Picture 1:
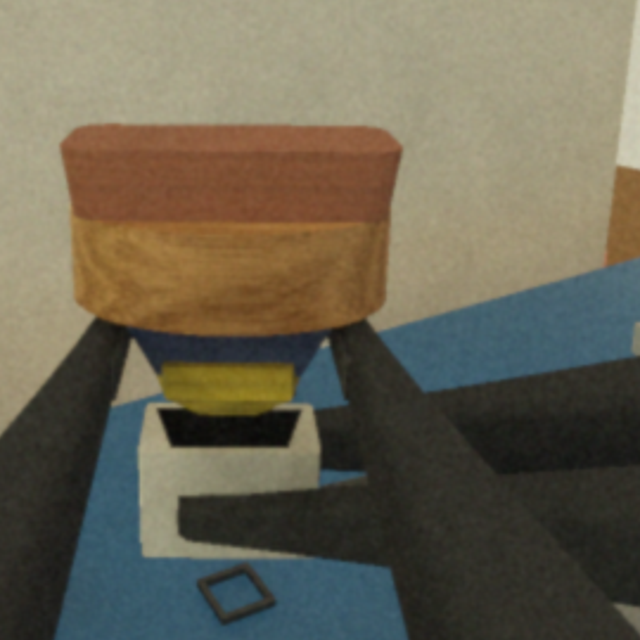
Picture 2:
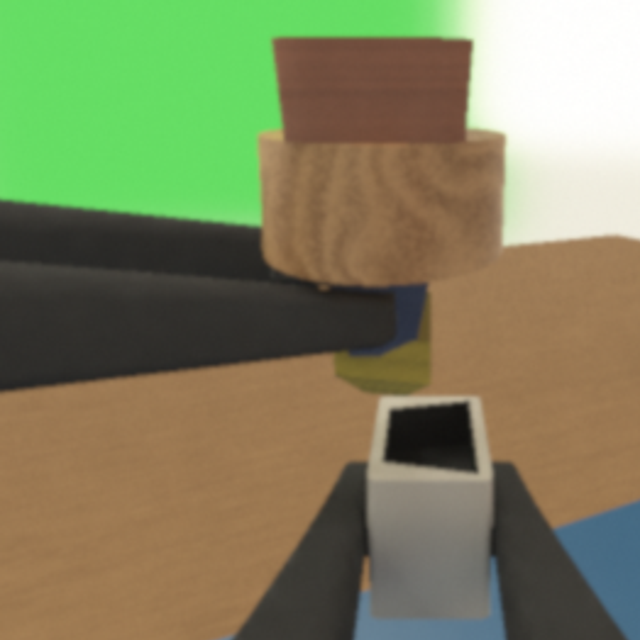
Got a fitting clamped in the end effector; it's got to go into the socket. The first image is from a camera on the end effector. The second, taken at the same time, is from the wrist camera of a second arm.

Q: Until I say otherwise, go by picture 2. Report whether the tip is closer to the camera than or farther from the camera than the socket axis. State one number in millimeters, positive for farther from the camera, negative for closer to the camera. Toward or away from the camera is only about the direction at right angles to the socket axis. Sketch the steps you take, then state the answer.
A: Picture 2: tip at (386, 382), socket at (429, 433)
Picture 1: tip at (228, 405), socket at (229, 427)
Let g be the gap along the axis, d the offset away from picture 2's camera, and s the offset to the right in picture 2
s ≈ -7.2 mm
In picture 2 it looks 8.5 mm out along the axis: 0.92 g + 0.39 d + 0.01 s = 8.5
In picture 1 it looks -0.2 mm across the axis (right is positive): -1.0 d - 0.03 s = -0.2
Solving: g = 9.1 mm, d = 0.4 mm
Answer: +0.4
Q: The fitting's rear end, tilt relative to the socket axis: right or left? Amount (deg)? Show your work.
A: Tip at (386, 382)
50 mm back along its center line: (383, 69)
If it were straight, that would be at (381, 70)
The difference has a component of 1.7 px right
At about 6.65 px/mm, that's 1.7 / 6.65 = 0.3 mm
Its rear end leans asin(0.3 / 50) = 0° that way
Answer: 0 degrees
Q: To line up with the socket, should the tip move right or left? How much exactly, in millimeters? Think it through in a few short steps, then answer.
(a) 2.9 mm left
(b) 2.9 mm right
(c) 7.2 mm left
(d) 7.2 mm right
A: Tip at (386, 382), socket at (429, 433)
Gap along the axis ≈ 9.2 mm
Pushed straight in, it lands at (387, 432)
Its miss has a component of 42.4 px left
Scale that way ≈ 5.88 px/mm
Offset = 42.4 / 5.88 = 7.2 mm
Answer: d
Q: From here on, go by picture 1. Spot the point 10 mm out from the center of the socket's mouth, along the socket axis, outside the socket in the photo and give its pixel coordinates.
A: (229, 383)
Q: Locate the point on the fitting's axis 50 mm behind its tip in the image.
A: (230, 153)
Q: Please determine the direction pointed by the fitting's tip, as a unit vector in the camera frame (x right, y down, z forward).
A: [0.00, 0.97, 0.26]
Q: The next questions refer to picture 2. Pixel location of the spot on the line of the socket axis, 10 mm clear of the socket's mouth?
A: (429, 377)
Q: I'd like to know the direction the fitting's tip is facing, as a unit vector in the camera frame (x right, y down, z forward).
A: [-0.01, 0.96, 0.28]
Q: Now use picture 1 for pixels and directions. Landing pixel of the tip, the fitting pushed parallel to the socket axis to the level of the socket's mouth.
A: (228, 447)
